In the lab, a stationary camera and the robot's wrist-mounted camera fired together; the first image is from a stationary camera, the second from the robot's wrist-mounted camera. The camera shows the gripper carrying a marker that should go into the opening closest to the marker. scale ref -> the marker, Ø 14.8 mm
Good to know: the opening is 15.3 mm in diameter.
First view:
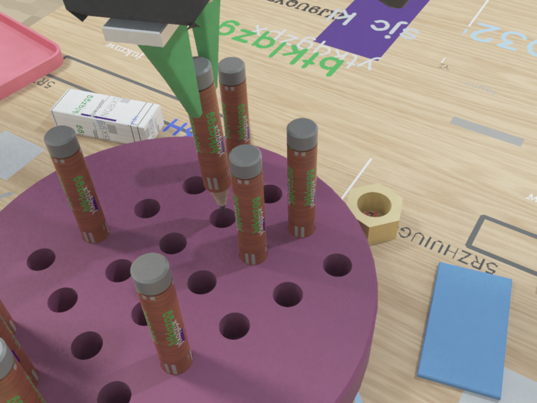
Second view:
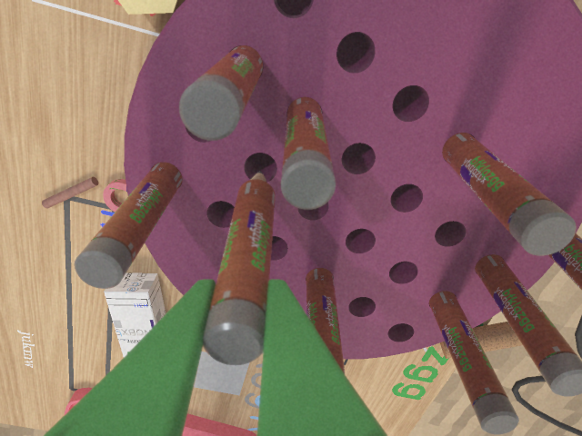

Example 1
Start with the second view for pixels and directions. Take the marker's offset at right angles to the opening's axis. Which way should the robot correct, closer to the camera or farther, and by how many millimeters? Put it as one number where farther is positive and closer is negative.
+1.3 mm
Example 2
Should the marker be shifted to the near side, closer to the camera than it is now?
No
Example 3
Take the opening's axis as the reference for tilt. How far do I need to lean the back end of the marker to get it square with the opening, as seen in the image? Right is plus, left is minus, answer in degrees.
-2°
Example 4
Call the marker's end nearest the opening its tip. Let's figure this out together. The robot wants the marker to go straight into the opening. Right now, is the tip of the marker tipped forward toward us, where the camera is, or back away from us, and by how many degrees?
Forward toward us, 2 degrees.
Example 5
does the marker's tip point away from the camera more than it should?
no
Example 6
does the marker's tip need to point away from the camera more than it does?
yes
